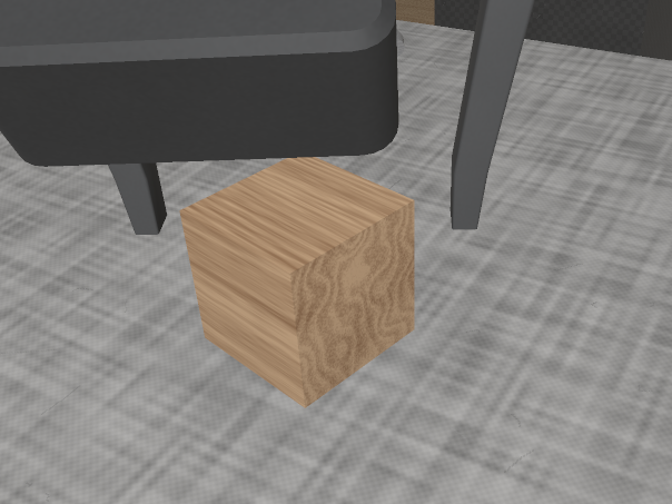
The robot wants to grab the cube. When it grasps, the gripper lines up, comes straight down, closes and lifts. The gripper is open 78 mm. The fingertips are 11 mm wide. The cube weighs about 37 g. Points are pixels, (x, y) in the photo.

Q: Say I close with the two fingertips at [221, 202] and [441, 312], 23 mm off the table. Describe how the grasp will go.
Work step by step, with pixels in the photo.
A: Way in: clear.
The fingers overlap it by 17 mm from their tips.
Width at the pads: 39 mm
Once gripped, the pads press on it head-on.
Weight: about 37 g
Center of mass: [303, 273], 6 mm horizontally from the middle of where it's gripped
The pads can hold that.
Answer: It's held firmly, and lifts cleanly.
